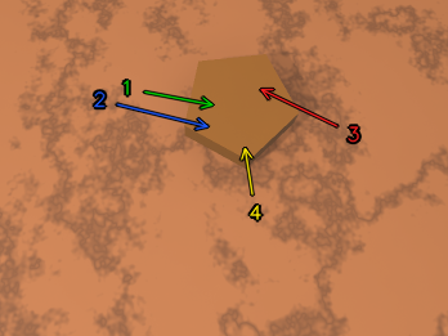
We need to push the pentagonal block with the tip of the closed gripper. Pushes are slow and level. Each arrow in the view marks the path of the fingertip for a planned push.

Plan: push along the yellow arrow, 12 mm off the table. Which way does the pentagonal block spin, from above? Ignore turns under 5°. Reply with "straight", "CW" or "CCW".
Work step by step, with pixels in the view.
The push goes from (252, 194) to (245, 148).
In the view, it goes mostly up.
The center of mass is at (238, 107).
The push's line passes through the center of mass.
Pushing up, through the center of mass, slides it with almost no turn.
Answer: straight
